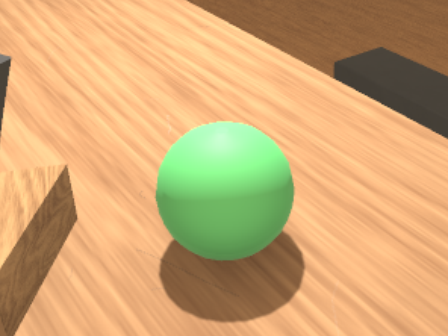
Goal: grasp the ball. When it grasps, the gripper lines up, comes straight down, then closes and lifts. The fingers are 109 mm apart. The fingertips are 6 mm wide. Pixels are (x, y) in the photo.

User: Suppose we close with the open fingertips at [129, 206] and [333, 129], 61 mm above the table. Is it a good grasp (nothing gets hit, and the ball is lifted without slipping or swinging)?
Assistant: No.
